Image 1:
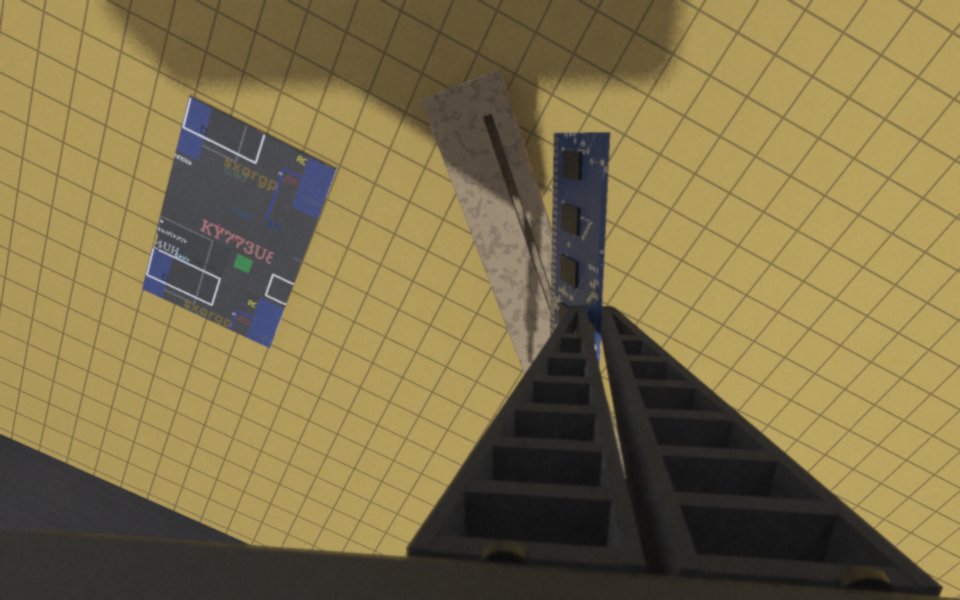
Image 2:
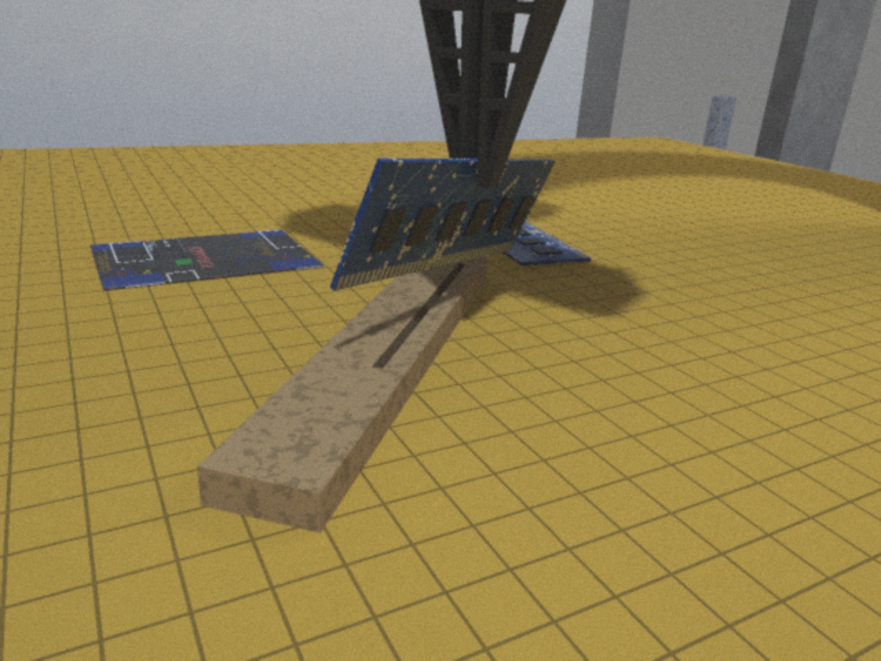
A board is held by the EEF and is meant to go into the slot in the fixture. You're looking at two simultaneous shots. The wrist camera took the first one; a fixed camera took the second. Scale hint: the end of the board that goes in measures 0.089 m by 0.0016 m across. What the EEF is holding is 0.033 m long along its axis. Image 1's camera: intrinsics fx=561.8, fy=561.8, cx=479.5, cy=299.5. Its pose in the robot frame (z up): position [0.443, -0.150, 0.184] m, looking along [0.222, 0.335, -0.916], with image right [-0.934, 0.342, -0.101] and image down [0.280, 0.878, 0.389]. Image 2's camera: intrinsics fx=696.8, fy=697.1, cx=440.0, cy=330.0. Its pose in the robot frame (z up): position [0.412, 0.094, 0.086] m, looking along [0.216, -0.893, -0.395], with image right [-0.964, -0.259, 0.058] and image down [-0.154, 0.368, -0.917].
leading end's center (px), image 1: (553, 286)
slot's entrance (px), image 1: (534, 252)
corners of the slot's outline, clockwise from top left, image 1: (483, 119), (492, 116), (577, 365), (569, 368)
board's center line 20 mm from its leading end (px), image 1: (578, 304)
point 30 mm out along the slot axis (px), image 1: (532, 286)
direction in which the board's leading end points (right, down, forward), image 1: [-0.23, -0.27, 0.93]
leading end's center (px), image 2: (436, 266)
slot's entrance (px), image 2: (427, 305)
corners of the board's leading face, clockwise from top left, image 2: (335, 286), (504, 249), (507, 251), (340, 290)
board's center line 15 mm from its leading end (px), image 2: (457, 219)
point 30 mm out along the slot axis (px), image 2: (433, 207)
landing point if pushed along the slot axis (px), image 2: (433, 316)
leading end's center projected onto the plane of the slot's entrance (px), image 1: (552, 269)

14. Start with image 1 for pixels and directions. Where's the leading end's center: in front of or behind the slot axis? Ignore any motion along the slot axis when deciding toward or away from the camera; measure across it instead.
behind

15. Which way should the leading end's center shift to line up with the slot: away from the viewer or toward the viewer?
toward

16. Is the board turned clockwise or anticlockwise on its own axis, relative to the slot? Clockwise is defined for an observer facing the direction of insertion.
clockwise

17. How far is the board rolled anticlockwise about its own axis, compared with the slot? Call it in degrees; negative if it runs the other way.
-20

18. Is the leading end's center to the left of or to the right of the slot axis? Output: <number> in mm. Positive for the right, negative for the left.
6

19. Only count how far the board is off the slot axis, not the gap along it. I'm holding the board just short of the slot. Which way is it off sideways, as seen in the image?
Right.

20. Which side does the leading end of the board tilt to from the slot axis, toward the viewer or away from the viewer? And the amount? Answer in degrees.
6° away

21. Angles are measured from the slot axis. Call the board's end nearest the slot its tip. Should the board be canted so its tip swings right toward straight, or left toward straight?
Right

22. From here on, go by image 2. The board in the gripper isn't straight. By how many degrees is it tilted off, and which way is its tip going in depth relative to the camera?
6°, tip away from the camera
